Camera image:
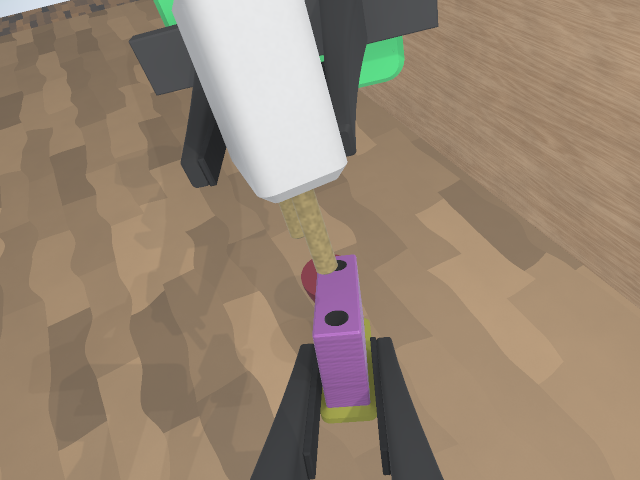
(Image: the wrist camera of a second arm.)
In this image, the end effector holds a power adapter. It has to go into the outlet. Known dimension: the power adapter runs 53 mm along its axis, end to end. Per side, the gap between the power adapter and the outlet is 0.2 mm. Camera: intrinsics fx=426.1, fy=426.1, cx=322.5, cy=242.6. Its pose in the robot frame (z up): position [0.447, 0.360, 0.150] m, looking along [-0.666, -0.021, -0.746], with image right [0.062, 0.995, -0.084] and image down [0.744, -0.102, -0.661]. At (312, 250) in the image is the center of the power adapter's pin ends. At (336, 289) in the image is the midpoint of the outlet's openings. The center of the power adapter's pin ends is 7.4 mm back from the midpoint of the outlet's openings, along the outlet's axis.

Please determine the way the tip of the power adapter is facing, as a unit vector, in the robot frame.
[0.34, 0.18, -0.93]
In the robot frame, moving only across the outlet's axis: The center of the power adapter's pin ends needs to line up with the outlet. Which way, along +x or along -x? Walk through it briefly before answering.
Move right ≈ 3.7 mm, along [-0.07, 1.00, 0.02]
Move to the far side ≈ -5.0 mm, along [-0.94, -0.05, -0.33]
x: 3.7 × -0.07 + -5.0 × -0.94 = 4.4 mm
=> +x
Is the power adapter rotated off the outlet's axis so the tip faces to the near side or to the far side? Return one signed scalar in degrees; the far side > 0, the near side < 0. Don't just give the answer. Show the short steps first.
Tip at (312, 250)
30 mm back along its center line: (265, 113)
If it were straight, that would be at (287, 108)
The difference has a component of 0.6 px to the far side
At about 1.12 px/mm, that's 0.6 / 1.12 = 0.5 mm
Its tail end leans asin(0.5 / 30) = 1° that way, so its tip points to the near side
=> -1
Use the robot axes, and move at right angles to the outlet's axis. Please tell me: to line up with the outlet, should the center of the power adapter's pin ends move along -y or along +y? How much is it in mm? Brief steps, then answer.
Move right ≈ 3.7 mm, along [-0.07, 1.00, 0.02]
Move to the far side ≈ -5.0 mm, along [-0.94, -0.05, -0.33]
y: 3.7 × 1.0 + -5.0 × -0.05 = 4.0 mm
=> 4.0 mm +y
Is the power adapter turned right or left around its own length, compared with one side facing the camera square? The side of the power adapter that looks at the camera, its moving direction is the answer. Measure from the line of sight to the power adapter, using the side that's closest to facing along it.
Right
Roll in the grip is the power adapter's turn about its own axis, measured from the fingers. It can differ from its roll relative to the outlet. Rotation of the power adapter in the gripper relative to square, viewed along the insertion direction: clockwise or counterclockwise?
Counterclockwise
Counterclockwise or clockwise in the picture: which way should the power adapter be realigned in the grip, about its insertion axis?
clockwise
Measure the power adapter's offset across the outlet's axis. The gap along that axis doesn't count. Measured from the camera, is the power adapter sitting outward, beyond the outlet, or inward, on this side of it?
Outward
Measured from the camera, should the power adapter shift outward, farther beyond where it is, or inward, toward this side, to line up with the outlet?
Inward
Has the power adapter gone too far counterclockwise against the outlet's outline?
Yes
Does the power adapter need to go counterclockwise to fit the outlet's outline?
No
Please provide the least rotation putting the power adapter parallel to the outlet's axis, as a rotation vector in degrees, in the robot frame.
[-7, 1, -3]
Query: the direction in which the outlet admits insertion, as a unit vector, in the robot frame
[0.33, 0.04, -0.94]
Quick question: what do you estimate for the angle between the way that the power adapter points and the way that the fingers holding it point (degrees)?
75
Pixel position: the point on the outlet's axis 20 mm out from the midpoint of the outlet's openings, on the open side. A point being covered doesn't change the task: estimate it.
(323, 203)
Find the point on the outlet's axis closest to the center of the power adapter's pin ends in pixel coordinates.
(332, 259)
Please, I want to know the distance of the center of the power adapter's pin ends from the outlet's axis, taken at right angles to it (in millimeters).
6.2
